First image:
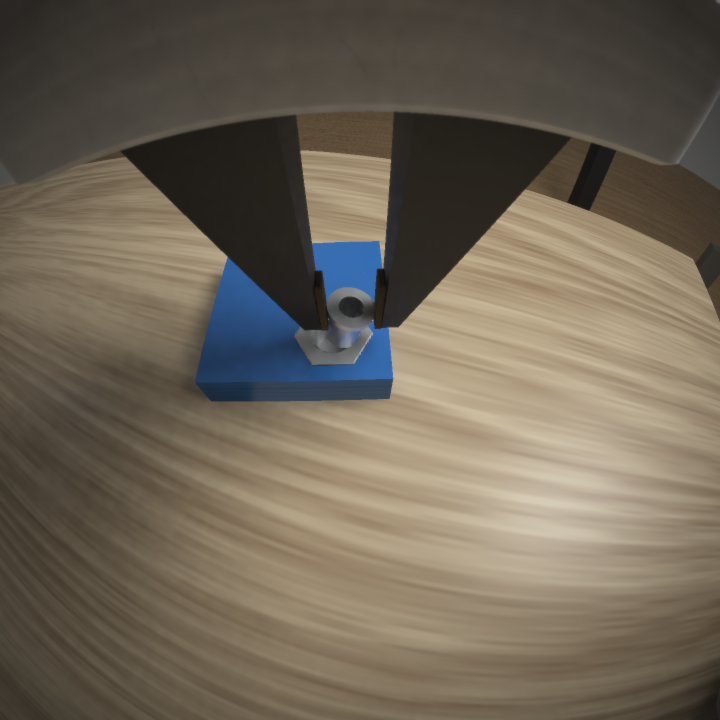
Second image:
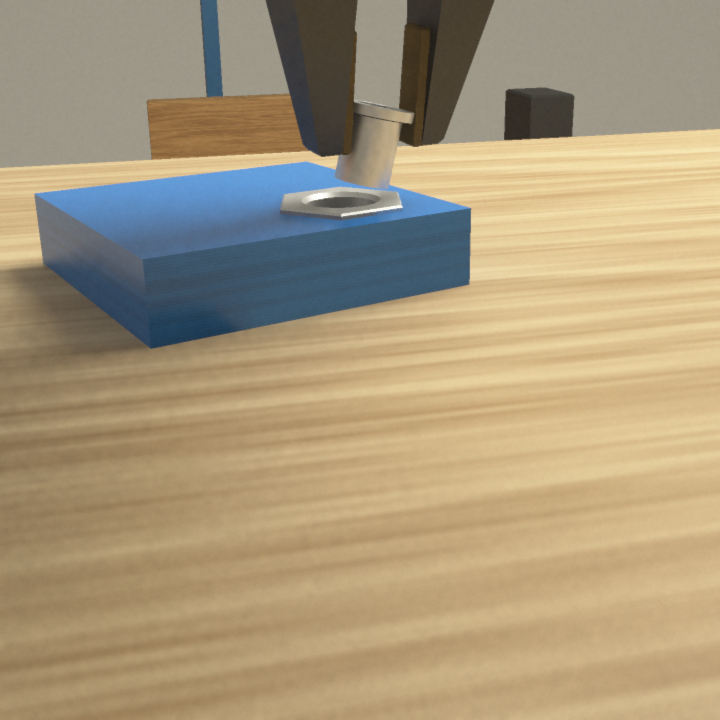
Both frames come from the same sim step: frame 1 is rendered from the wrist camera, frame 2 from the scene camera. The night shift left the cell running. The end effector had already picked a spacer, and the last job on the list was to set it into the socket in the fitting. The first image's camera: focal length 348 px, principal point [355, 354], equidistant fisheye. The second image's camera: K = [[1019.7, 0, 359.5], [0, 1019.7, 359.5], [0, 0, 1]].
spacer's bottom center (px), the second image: [361, 182]
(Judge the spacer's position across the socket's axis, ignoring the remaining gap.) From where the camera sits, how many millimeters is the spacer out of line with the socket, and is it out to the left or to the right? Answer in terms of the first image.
3.3 mm, to the right
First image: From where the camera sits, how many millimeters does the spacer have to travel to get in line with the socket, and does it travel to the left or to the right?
3.3 mm, to the left
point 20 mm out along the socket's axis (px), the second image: [338, 103]
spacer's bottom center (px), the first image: [342, 333]
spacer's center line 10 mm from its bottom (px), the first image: [347, 317]
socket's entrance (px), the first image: [333, 333]
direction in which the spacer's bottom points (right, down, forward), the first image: [-0.21, 0.47, 0.86]
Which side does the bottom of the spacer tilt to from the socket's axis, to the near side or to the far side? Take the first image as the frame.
far side
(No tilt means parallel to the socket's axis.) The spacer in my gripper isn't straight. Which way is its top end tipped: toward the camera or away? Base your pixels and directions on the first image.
Toward the camera.
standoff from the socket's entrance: 3.7 mm
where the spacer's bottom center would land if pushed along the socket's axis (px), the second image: [361, 199]
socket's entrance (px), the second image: [340, 199]
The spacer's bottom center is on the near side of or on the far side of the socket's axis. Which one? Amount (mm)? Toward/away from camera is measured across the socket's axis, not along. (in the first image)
2.9 mm to the near side
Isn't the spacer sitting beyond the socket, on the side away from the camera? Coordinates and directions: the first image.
No
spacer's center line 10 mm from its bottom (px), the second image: [371, 134]
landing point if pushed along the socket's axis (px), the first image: [342, 339]
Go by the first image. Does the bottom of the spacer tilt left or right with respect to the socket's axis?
left
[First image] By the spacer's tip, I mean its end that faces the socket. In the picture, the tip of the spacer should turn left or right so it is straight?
right
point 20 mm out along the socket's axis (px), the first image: [329, 297]
